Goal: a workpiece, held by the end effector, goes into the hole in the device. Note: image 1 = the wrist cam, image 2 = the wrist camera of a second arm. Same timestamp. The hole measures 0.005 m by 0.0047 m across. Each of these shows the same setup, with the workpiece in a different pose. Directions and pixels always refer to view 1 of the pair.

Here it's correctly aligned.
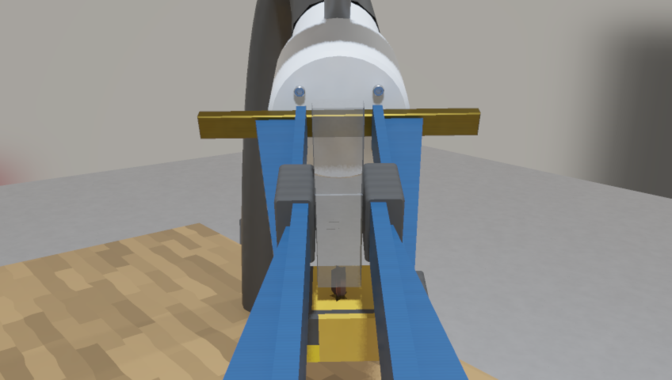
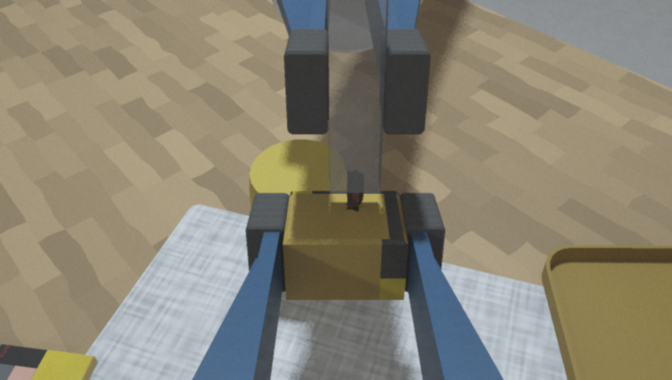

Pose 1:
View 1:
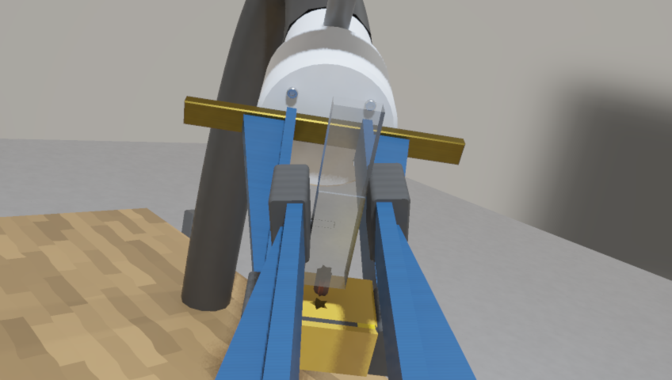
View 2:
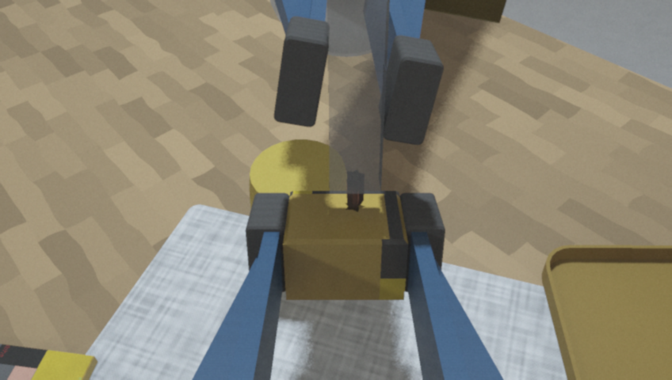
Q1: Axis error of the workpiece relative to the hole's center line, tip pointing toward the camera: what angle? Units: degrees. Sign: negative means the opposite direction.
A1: 0

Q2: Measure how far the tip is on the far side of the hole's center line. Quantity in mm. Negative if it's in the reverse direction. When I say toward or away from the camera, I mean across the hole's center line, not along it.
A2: 2.1

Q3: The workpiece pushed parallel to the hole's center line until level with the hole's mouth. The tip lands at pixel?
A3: [319, 298]
